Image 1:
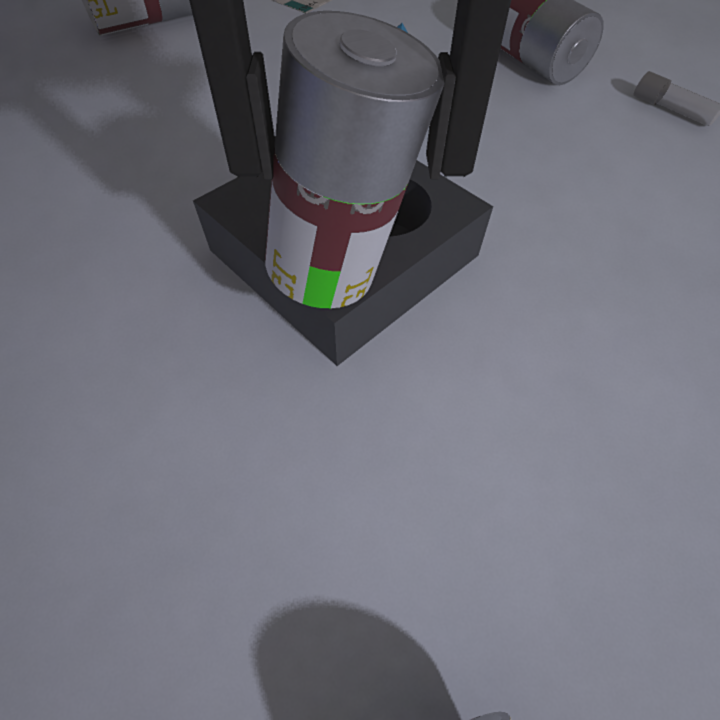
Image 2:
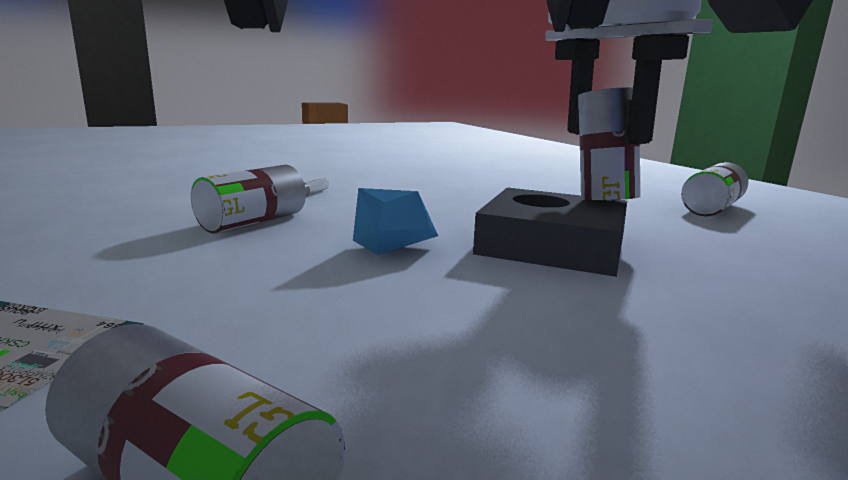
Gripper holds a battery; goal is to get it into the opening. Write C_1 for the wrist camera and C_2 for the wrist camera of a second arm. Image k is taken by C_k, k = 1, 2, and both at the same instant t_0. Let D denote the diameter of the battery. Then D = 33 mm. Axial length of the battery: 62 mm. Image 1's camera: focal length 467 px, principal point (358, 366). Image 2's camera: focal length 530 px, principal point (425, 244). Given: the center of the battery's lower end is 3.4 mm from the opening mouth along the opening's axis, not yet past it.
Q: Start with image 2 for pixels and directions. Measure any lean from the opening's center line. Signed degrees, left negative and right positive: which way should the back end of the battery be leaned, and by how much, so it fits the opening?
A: +8°
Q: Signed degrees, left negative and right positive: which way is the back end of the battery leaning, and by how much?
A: -8°
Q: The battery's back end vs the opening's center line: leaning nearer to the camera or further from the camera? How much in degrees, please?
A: further, 9°
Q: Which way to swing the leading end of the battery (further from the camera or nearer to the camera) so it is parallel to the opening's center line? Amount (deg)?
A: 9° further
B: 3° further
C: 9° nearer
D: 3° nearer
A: A
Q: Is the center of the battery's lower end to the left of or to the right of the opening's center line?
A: right
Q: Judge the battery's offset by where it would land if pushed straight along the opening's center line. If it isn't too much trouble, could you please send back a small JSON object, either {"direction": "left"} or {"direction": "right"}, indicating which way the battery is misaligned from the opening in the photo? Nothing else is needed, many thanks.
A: {"direction": "right"}
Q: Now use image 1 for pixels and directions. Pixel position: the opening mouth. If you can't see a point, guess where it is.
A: (383, 203)
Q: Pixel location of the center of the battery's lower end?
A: (320, 266)
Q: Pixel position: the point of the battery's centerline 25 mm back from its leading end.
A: (334, 199)
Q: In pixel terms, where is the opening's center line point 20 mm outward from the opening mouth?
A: (387, 150)
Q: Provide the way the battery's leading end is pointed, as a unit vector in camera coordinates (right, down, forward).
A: [-0.22, 0.52, 0.82]
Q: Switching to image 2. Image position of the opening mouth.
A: (541, 200)
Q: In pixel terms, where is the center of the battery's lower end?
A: (610, 198)
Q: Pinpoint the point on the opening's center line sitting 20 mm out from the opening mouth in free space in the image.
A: (544, 167)
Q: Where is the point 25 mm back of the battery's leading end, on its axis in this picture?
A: (609, 155)
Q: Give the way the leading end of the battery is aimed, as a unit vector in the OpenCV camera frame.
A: [0.06, 0.99, 0.12]
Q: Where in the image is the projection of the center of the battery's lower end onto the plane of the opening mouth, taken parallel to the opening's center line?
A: (609, 204)
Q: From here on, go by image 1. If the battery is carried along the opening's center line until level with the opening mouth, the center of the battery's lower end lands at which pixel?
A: (320, 274)
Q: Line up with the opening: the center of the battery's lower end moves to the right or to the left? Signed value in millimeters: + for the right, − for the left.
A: 21
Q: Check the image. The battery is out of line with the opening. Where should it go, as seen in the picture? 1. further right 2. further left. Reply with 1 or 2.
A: 1
